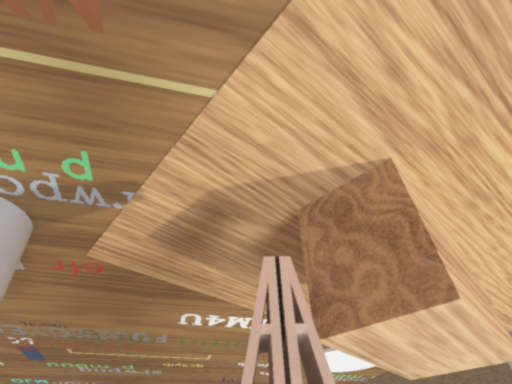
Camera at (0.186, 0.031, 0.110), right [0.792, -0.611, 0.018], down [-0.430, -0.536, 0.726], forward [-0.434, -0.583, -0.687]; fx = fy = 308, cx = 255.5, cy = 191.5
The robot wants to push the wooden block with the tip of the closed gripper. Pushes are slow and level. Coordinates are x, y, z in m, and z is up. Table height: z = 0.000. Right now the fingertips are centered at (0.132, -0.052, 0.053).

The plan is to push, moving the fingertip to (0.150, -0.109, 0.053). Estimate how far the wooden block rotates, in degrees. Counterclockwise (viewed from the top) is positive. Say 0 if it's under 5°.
0
